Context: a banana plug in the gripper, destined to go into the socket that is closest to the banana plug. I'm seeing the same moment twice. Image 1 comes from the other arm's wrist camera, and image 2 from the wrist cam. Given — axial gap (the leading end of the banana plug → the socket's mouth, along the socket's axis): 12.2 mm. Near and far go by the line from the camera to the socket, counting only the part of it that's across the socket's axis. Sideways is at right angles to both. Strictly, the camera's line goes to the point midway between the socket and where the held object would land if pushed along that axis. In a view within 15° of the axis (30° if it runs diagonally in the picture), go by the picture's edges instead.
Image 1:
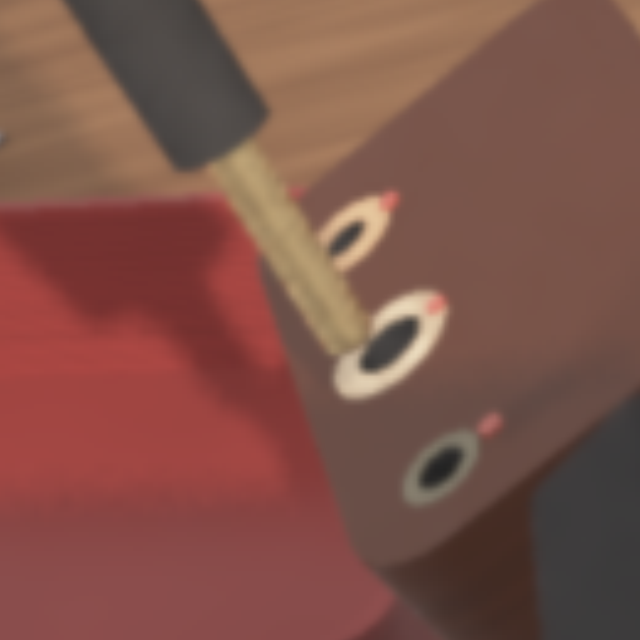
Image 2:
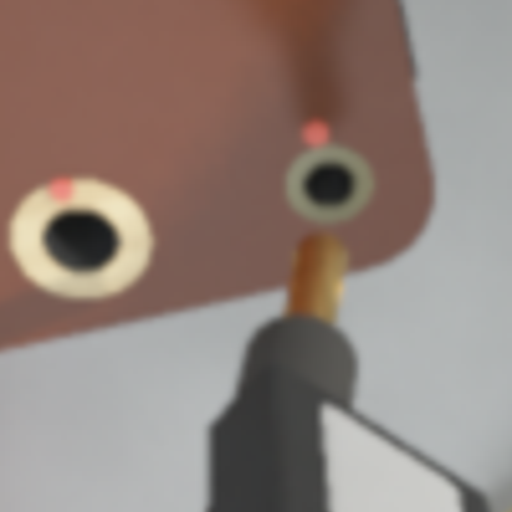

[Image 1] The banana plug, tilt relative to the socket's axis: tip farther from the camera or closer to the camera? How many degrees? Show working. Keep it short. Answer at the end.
If it were straight, the banana plug would be seen about 64° from end-on
It's seen about 69° from end-on
Its rear end leans 69 - 64 = 5° farther from the camera, so its tip points closer to the camera
=> 5° closer
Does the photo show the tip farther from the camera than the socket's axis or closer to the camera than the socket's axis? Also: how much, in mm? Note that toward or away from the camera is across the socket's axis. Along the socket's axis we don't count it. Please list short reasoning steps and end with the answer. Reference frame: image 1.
Image 1: tip at [354, 343], socket at [441, 468]
Image 2: tip at [321, 252], socket at [329, 184]
Let g be the gap along the axis, d the offset away from image 1's camera, and s the offset to the right in image 1
s ≈ 1.7 mm
In image 1 it looks 11.0 mm out along the axis: 0.87 g + 0.49 d = 11.0
In image 2 it looks -1.2 mm across the axis (right is positive): -0.96 d - 0.29 s = -1.2
Solving: g = 12.2 mm, d = 0.7 mm
=> 0.7 mm farther
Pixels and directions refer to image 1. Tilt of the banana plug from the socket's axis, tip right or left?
left
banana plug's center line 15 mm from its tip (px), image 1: [244, 174]
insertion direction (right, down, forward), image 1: [0.56, 0.56, 0.61]
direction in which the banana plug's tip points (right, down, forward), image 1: [0.45, 0.71, 0.54]
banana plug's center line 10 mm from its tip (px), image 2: [310, 311]
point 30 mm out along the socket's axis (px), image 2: [356, 404]
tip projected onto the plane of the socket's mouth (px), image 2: [312, 172]
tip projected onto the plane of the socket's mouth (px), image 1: [453, 449]
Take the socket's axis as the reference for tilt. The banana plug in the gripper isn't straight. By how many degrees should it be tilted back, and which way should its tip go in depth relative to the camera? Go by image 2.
8°, tip toward the camera
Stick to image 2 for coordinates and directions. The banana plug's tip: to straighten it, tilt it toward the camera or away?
Toward, by 8°.
